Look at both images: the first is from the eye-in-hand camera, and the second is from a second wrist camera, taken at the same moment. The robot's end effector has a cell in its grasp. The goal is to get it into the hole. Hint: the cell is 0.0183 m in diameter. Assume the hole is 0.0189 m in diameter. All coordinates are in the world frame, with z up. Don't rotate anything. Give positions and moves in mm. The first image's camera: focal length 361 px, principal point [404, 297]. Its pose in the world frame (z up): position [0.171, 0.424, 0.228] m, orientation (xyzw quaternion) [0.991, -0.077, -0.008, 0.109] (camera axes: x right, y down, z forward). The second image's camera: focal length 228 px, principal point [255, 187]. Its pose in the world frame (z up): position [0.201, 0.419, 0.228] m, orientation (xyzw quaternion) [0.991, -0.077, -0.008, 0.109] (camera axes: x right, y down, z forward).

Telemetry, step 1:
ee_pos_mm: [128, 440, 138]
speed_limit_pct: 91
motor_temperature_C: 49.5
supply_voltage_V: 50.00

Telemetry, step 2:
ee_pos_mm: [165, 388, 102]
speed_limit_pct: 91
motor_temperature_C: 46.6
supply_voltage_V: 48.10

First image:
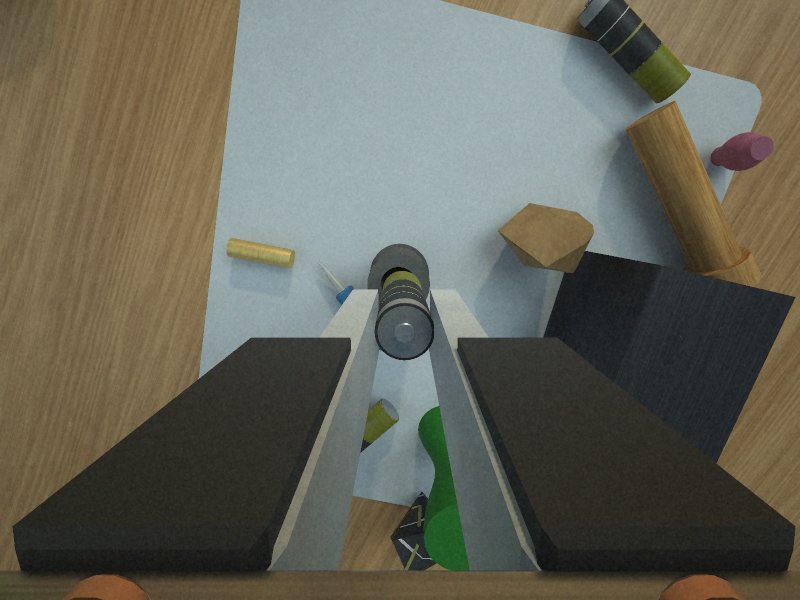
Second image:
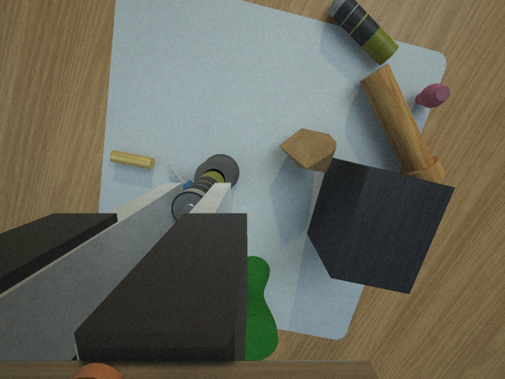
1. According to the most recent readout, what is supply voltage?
48.10 V
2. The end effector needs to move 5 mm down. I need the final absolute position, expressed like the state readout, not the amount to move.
[165, 388, 97]
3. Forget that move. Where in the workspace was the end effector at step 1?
[128, 440, 138]
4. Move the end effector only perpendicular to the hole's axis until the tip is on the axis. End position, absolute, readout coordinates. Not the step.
[163, 388, 102]
